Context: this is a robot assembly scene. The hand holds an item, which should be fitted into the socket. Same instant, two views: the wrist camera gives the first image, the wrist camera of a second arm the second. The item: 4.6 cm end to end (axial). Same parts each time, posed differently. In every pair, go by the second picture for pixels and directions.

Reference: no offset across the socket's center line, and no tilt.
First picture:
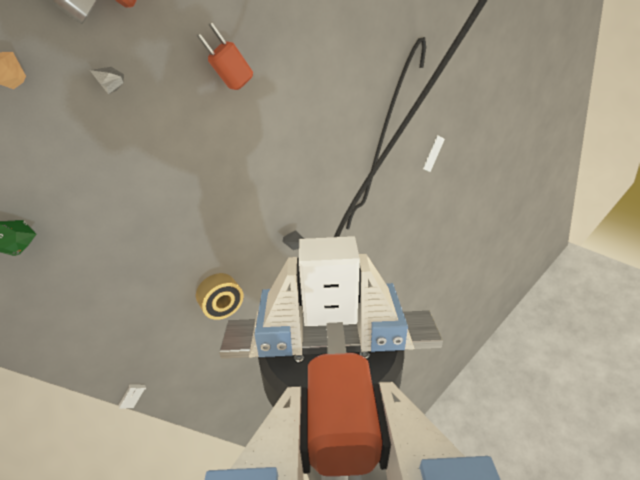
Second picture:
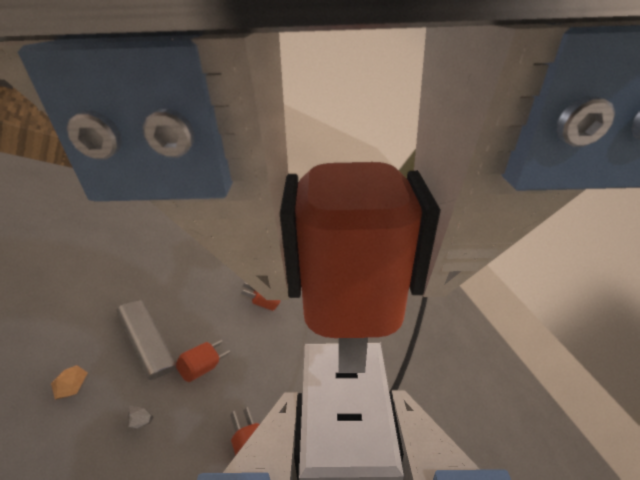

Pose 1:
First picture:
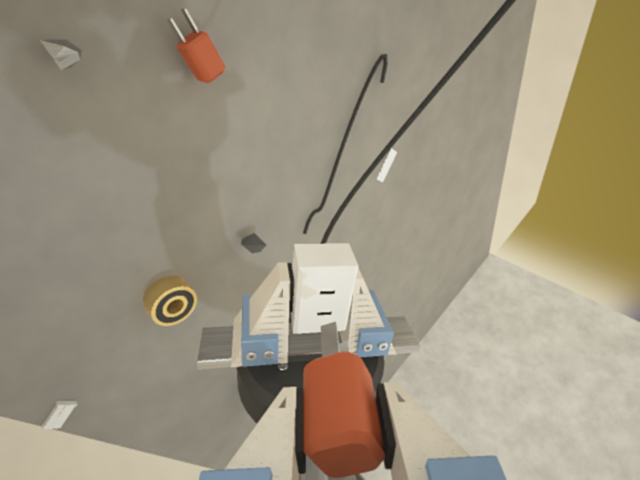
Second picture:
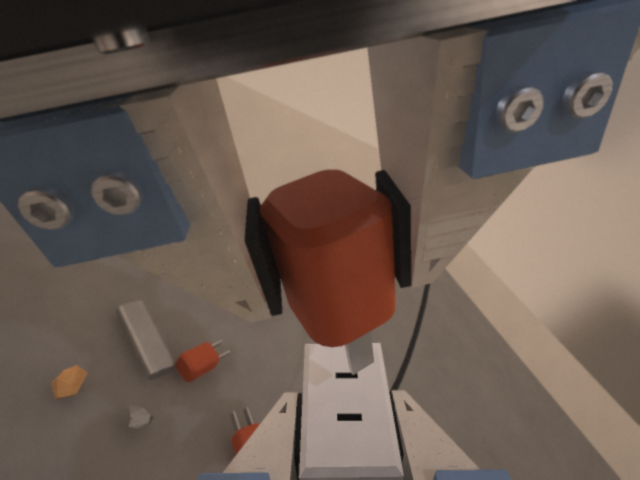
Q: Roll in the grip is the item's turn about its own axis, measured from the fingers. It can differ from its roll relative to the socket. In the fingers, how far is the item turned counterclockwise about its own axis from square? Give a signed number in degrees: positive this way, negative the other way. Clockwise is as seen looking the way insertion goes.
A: +21
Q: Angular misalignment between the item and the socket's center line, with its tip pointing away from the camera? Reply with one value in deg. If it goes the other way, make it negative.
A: +1
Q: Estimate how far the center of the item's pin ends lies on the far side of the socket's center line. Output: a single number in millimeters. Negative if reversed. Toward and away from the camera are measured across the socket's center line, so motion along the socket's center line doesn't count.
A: +1.6
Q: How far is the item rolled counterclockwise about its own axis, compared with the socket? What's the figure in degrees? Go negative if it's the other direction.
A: +28
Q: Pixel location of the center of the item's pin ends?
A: x=348, y=349
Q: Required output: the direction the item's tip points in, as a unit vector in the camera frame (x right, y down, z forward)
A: [0.16, 0.80, 0.58]

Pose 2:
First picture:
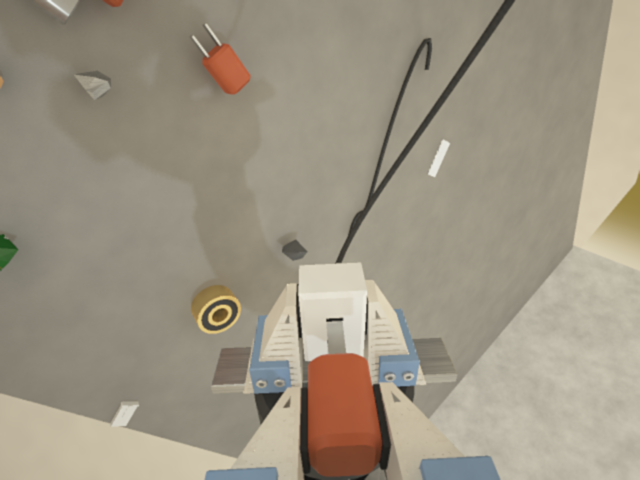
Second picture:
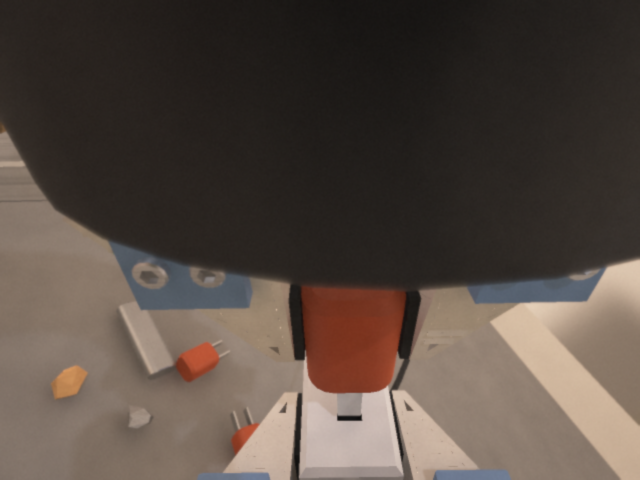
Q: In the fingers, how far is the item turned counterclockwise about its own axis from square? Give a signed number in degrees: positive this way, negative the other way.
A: 0
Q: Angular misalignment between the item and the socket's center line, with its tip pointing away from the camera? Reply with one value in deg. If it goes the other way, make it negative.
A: 0
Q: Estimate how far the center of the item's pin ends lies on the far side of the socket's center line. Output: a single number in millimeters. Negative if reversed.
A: +0.1
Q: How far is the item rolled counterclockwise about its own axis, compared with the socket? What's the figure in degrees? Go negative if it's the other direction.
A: 0
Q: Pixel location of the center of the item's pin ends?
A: x=347, y=391
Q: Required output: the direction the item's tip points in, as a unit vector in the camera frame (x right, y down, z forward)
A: [0.03, 0.81, 0.58]

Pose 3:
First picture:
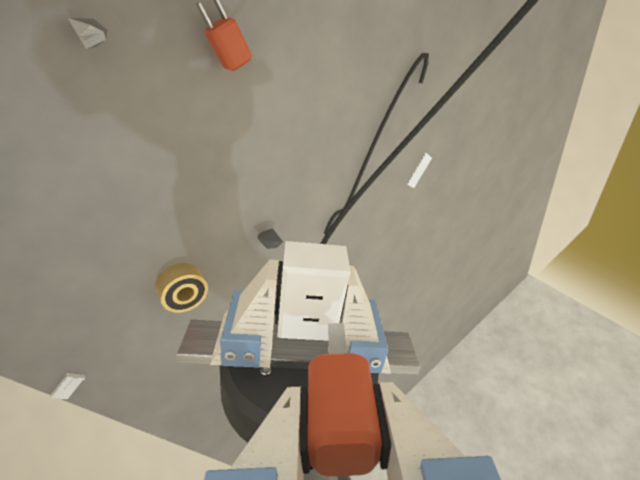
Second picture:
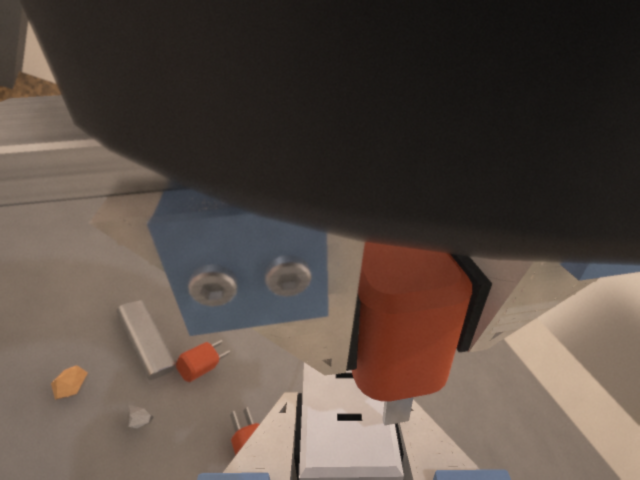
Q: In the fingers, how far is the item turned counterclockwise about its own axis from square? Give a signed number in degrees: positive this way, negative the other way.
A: 0
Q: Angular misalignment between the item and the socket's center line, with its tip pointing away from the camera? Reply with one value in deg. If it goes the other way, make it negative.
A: -1
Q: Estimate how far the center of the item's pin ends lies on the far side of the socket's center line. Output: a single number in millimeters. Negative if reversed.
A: -3.4
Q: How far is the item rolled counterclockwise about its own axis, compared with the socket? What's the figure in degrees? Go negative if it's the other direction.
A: +9
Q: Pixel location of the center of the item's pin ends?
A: x=387, y=397
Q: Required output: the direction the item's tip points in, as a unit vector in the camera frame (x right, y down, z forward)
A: [0.05, 0.83, 0.56]
